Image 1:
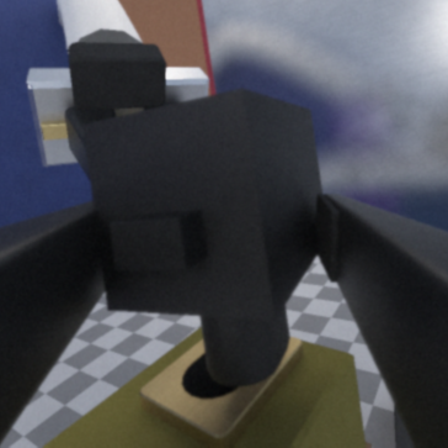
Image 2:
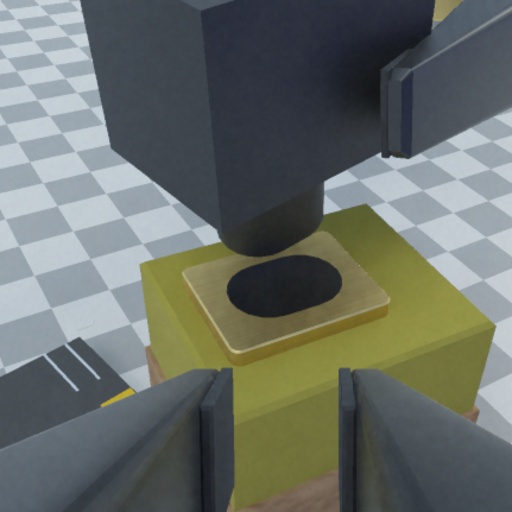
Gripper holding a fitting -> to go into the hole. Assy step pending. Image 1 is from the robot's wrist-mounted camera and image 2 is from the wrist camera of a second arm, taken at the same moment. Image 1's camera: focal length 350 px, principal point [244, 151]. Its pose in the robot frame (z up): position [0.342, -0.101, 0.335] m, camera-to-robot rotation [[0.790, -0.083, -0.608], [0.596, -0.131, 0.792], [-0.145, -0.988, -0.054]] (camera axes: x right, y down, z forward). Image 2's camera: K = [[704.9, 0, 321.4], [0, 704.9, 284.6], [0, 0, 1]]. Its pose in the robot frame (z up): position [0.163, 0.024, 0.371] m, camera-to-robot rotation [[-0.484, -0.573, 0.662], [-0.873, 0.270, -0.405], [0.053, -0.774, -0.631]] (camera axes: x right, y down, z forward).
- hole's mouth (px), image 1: [225, 363]
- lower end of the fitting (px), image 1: [250, 354]
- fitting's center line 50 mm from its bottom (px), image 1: [224, 161]
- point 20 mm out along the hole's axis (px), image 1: [214, 296]
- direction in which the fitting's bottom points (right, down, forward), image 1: [0.14, 0.99, -0.01]
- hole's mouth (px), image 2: [285, 284]
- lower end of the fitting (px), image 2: [271, 225]
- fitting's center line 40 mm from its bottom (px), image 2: [265, 61]
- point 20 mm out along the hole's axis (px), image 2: [287, 209]
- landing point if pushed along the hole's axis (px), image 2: [271, 252]
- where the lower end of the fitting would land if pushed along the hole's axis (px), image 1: [255, 383]
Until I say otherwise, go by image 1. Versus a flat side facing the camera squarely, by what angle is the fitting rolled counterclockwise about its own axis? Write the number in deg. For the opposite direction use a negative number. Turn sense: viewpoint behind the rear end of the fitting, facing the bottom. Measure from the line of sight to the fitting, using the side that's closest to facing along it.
-27.0
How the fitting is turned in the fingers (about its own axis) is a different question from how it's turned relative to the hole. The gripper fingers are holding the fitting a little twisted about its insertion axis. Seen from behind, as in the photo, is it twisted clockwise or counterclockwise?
Clockwise
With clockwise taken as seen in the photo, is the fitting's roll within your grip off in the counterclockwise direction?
No
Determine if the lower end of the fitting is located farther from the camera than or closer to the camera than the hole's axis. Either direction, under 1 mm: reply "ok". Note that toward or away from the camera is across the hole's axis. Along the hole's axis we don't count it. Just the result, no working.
closer
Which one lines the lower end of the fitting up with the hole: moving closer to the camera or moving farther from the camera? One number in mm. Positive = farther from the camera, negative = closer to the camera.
10
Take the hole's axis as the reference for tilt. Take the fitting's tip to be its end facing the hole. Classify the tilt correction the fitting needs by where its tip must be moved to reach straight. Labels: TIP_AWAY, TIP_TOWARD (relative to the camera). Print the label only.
TIP_AWAY
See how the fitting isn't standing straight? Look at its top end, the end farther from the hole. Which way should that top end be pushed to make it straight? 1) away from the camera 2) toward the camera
2
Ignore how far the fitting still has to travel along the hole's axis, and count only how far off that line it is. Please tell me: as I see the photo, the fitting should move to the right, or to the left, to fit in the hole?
To the left
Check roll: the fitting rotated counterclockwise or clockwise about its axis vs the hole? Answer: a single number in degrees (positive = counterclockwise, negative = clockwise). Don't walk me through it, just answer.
14.1
